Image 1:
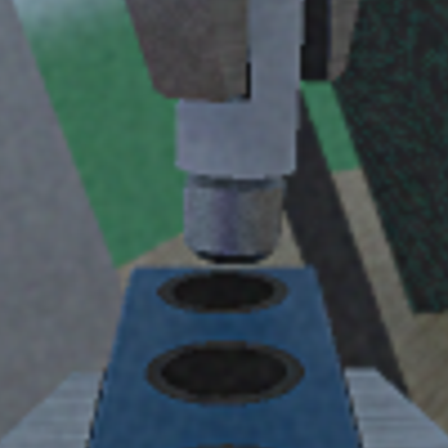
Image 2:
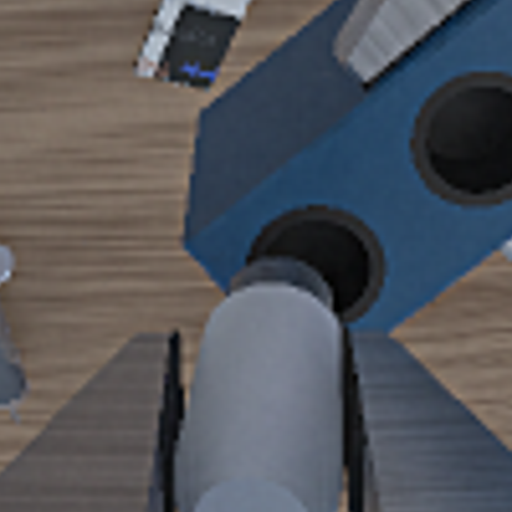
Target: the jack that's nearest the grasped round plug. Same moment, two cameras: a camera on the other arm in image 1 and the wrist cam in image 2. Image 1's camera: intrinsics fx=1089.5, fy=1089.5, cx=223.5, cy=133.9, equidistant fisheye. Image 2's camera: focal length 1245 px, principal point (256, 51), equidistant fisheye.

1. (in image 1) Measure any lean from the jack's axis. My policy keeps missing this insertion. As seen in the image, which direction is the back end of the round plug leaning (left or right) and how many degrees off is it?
Right, 3 degrees
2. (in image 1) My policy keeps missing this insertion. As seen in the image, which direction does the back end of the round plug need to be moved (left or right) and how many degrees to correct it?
Left, 3 degrees
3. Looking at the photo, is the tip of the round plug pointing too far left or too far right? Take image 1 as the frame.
It's pointing too far left.
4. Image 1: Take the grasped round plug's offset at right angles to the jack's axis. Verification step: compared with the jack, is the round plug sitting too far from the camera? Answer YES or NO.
YES
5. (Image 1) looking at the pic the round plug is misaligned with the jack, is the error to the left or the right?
to the right
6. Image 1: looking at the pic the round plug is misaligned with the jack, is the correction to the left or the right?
to the left
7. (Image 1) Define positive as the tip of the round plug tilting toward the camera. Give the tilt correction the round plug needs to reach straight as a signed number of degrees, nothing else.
-3
